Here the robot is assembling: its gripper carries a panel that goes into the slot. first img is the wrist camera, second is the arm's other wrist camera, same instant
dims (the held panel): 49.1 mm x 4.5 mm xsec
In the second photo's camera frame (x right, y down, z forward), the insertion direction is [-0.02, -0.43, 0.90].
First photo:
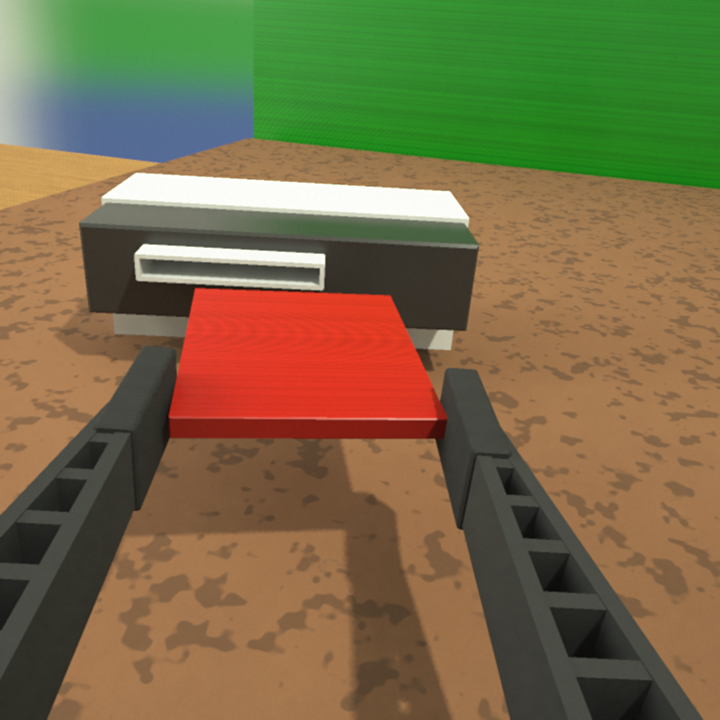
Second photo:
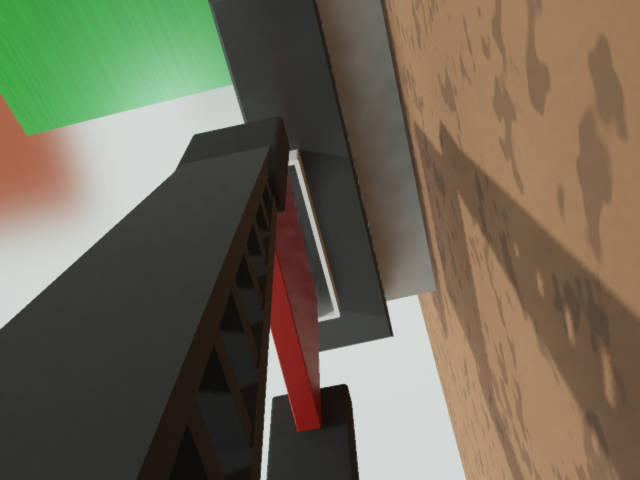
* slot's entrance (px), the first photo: (230, 272)
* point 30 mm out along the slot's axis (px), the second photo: (307, 297)
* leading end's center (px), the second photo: (288, 214)
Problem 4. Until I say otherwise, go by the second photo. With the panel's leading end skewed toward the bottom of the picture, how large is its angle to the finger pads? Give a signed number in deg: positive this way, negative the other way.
6
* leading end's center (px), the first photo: (294, 299)
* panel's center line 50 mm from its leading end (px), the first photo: (308, 403)
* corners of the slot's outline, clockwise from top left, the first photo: (139, 258), (320, 268), (319, 285), (140, 276)
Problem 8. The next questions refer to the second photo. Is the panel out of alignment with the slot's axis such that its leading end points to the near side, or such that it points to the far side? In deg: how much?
far side, 6°
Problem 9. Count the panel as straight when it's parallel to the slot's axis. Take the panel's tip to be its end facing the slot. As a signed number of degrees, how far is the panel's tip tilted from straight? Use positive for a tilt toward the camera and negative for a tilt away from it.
-6°
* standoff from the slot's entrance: 19.4 mm
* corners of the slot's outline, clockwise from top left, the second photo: (276, 168), (294, 164), (335, 314), (318, 318)
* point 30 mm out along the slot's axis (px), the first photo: (212, 313)
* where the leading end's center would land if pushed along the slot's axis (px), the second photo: (289, 186)
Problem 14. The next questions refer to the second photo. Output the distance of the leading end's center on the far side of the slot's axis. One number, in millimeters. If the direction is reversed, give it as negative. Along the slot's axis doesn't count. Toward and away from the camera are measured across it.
-18.2
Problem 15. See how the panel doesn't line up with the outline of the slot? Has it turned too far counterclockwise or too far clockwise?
clockwise
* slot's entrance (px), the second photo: (307, 245)
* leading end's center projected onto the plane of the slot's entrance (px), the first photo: (298, 274)
